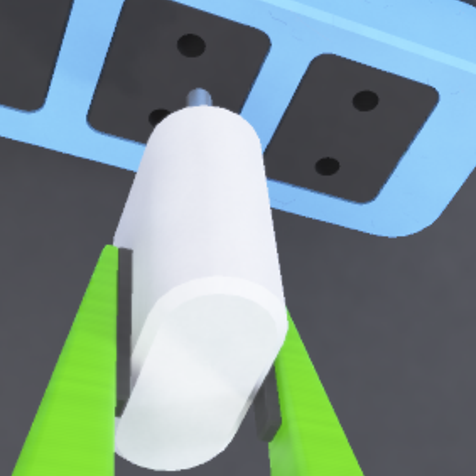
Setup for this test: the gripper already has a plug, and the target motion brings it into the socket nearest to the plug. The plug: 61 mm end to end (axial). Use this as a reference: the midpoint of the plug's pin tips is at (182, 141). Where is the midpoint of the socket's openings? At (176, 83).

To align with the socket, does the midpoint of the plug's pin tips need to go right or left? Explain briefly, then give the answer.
Tip at (182, 141), socket at (176, 83)
Gap along the axis ≈ 17.0 mm
Pushed straight in, it lands at (185, 83)
Its miss has a component of 9.3 px right
Scale that way ≈ 5.22 px/mm
Offset = 9.3 / 5.22 = 1.8 mm
Answer: left
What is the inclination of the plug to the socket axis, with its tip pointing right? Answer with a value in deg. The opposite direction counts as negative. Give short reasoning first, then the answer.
Tip at (182, 141)
50 mm back along its center line: (191, 331)
If it were straight, that would be at (171, 363)
The difference has a component of 17.7 px right
At about 6.88 px/mm, that's 17.7 / 6.88 = 2.6 mm
Its back end leans asin(2.6 / 50) = 3° that way, so its tip points left
Answer: -3
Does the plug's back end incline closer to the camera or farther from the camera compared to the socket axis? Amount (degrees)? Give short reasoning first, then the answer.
If it were straight, the plug would be seen about 41° from end-on
It's seen about 33° from end-on
Its back end leans 41 - 33 = 8° closer to the camera, so its tip points farther from the camera
Answer: 8 degrees closer
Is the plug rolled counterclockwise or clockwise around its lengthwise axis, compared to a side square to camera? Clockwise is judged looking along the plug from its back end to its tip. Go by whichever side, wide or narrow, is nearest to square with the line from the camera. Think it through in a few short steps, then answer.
Across its tip, its midline runs from (171, 138) to (193, 144)
Square to the camera, that would run from (170, 141) to (193, 140)
So it's rolled about 20° clockwise
Answer: clockwise
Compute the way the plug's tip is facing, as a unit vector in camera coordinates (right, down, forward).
[-0.14, -0.65, 0.74]
